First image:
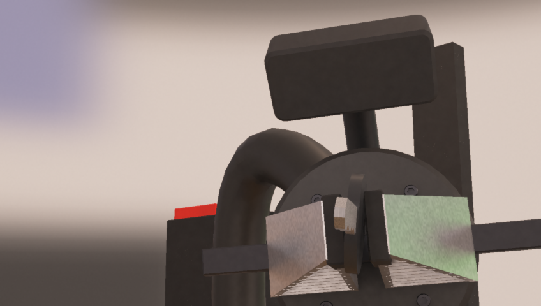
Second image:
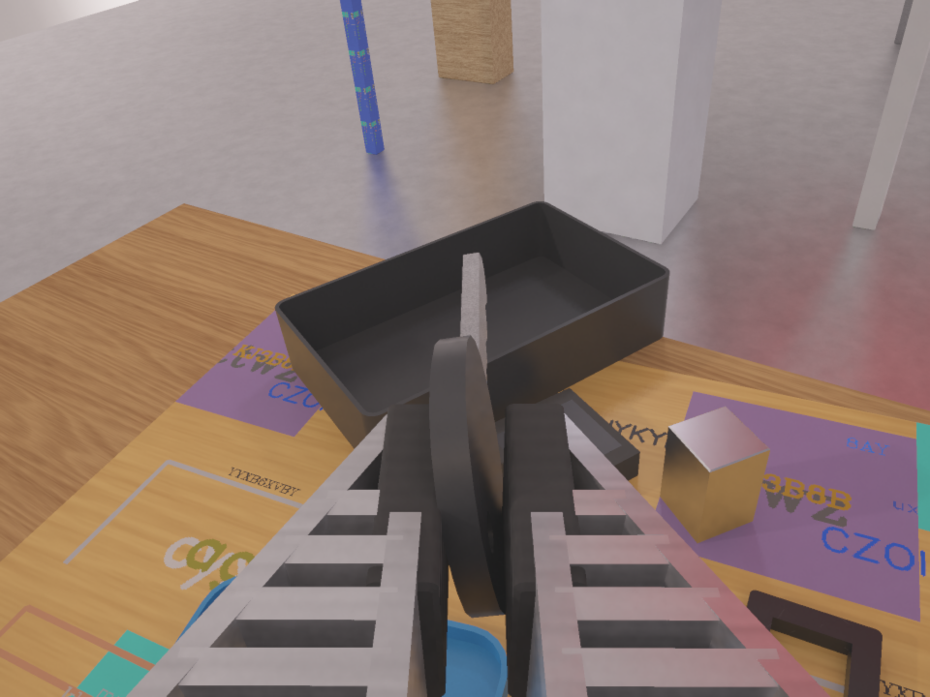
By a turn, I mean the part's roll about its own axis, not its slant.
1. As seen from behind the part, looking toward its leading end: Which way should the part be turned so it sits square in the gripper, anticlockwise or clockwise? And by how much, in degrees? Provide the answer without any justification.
9.8° clockwise
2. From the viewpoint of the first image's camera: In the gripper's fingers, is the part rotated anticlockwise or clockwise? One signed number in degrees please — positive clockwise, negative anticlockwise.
9.8
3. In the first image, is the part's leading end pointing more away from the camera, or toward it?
toward
